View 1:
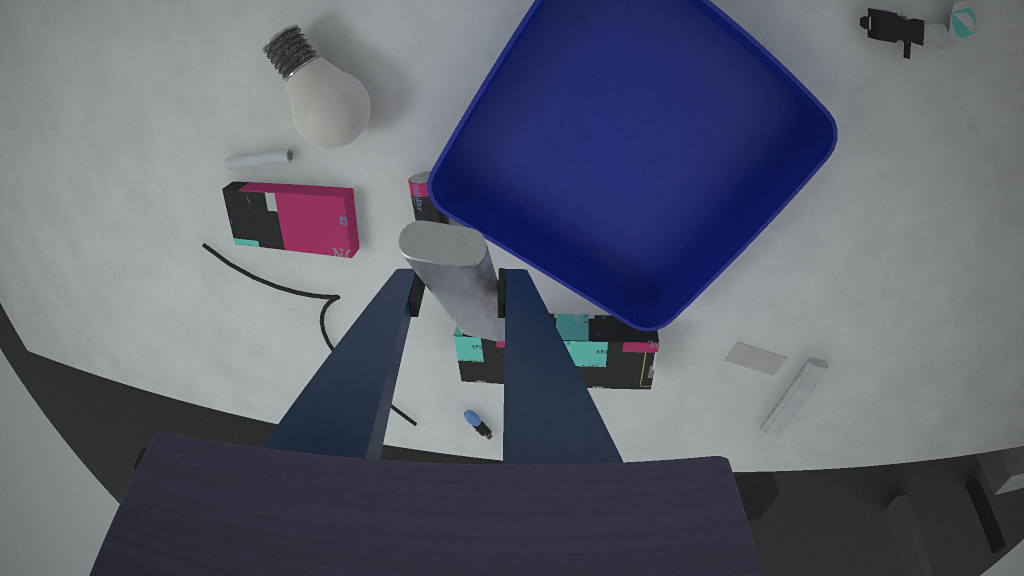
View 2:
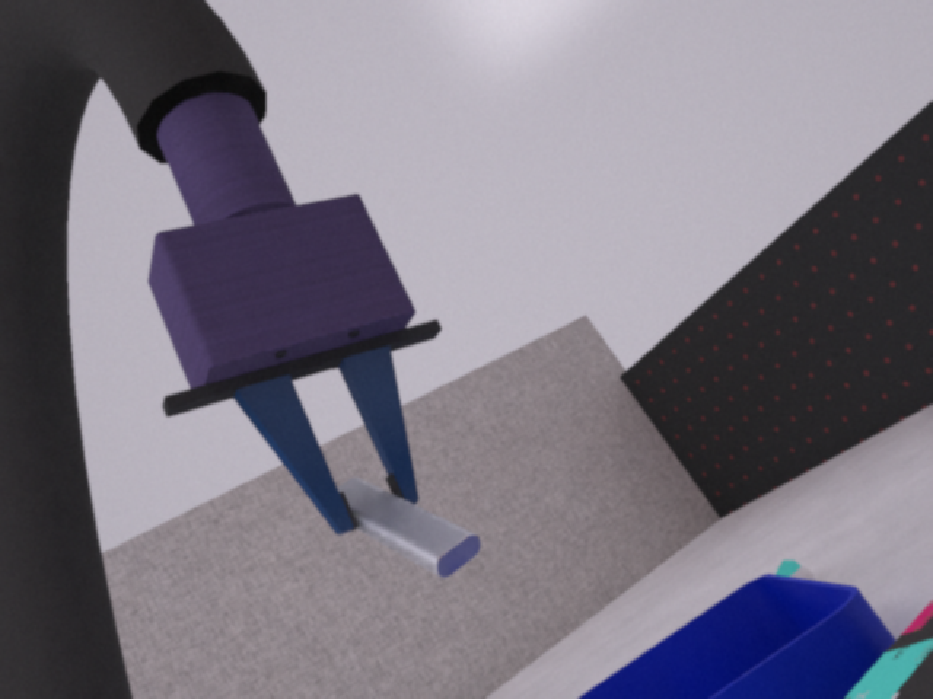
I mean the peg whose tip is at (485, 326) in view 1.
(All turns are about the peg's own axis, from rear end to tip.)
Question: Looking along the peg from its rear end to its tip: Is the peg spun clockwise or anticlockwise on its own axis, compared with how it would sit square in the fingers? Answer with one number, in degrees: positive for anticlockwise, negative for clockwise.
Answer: -11.9
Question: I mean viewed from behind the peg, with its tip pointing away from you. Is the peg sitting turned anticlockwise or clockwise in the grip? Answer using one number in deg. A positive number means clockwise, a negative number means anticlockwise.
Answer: 11.9
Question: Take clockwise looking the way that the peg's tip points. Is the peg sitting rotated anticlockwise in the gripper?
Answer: no
